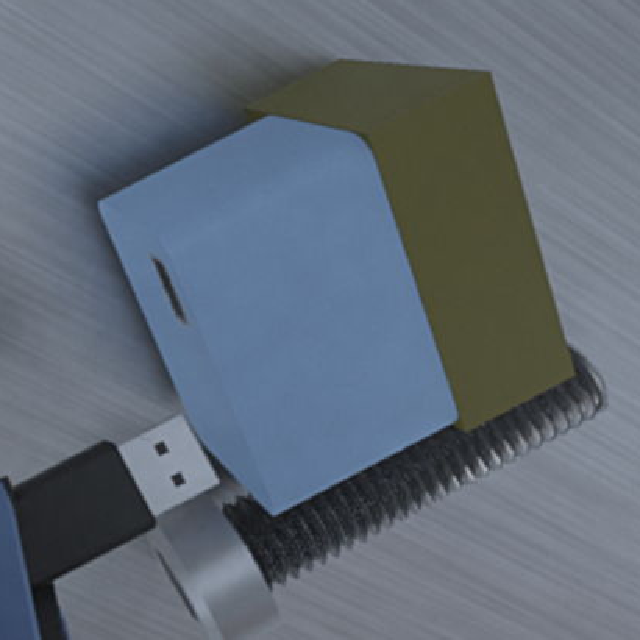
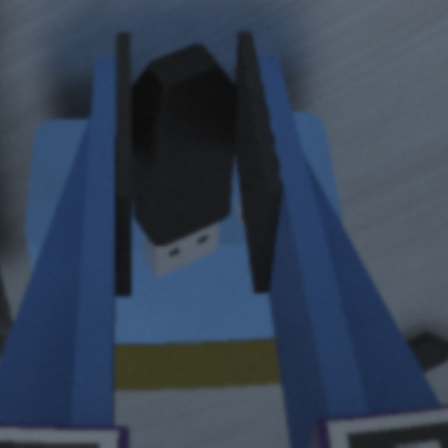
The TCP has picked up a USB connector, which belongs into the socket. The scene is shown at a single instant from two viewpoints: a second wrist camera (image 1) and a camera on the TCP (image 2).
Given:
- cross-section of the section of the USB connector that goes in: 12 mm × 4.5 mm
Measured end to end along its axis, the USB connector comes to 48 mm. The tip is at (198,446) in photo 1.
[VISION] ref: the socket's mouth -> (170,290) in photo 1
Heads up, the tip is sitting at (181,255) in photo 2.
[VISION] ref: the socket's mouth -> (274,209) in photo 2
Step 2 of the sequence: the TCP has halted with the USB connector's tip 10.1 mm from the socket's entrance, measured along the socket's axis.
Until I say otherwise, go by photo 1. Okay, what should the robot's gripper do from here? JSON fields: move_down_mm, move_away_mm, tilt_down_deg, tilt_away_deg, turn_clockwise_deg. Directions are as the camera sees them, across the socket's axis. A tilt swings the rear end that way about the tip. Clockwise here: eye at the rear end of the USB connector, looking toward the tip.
{"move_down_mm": -24.4, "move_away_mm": 4.7, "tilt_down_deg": 0, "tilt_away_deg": 0, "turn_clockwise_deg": 27}
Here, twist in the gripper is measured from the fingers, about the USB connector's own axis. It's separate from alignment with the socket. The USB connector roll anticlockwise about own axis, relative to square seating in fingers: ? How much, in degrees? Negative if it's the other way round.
27
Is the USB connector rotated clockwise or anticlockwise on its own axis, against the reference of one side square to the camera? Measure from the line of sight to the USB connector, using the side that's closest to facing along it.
Clockwise
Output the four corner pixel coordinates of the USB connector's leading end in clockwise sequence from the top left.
(176,412), (182,412), (221,482), (213,480)
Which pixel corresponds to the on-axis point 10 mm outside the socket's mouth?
(119,316)
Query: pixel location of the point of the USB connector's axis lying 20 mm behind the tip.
(87,503)
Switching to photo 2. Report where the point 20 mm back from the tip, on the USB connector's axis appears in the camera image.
(182,186)
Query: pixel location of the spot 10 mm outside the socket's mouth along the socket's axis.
(277,177)
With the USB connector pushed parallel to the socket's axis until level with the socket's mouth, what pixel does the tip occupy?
(181,285)
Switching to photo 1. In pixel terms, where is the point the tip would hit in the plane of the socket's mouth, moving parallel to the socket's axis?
(253,418)
